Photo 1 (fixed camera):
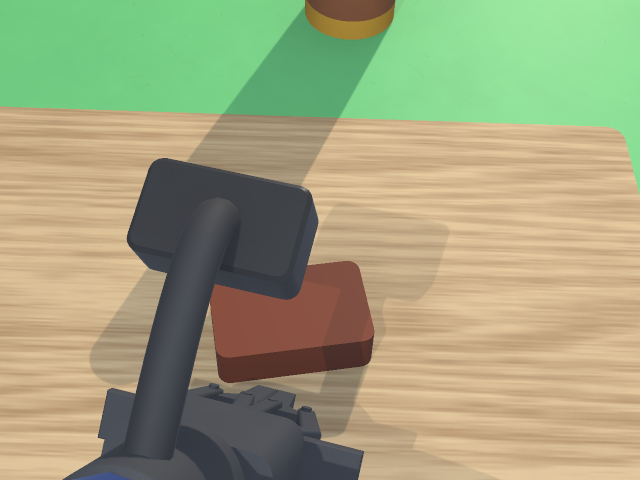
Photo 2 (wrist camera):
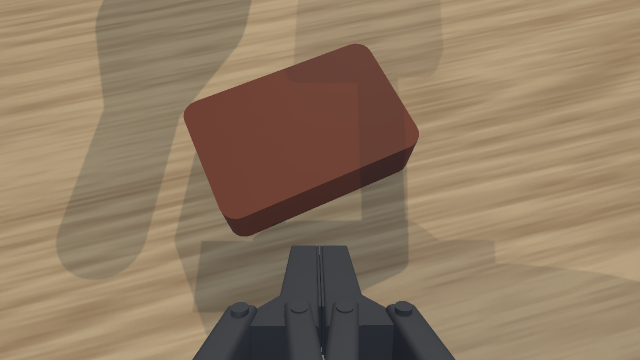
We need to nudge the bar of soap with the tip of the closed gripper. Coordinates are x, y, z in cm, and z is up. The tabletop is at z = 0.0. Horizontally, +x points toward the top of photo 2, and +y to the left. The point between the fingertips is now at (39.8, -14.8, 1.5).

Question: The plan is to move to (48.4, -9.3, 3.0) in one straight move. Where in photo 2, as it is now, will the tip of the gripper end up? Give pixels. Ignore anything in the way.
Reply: (177, 34)

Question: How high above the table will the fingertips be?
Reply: 3.0 cm

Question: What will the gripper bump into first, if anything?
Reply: The bar of soap
